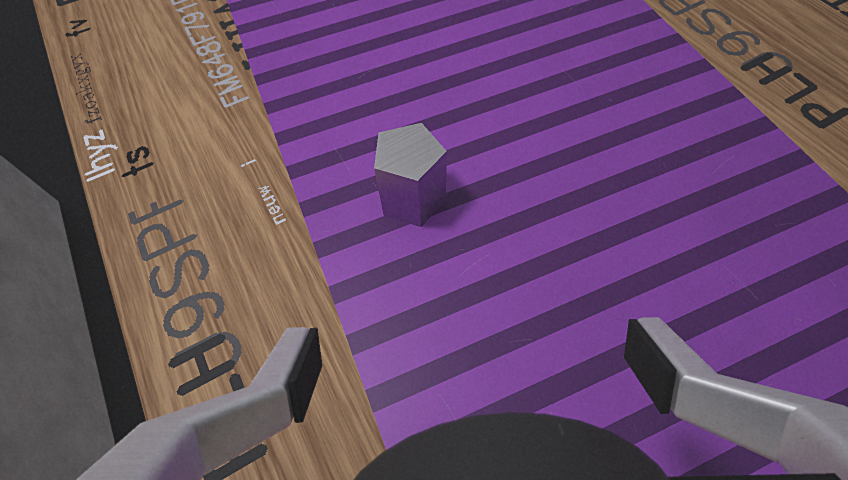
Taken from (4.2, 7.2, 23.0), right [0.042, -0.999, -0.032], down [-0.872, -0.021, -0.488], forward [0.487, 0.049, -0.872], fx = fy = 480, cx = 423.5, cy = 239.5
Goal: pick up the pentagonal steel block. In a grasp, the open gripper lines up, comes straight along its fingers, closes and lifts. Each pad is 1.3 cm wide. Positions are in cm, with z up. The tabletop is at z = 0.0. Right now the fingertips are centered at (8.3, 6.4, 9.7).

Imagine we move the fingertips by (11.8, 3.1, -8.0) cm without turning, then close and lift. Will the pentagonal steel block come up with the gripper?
Yes.

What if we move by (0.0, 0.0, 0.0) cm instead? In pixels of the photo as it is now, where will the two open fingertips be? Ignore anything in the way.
(320, 346) and (625, 338)

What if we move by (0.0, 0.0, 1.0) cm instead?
(312, 335) and (638, 326)

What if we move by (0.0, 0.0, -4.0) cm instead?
(345, 379) and (587, 373)

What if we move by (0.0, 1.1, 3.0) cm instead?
(245, 307) and (620, 296)
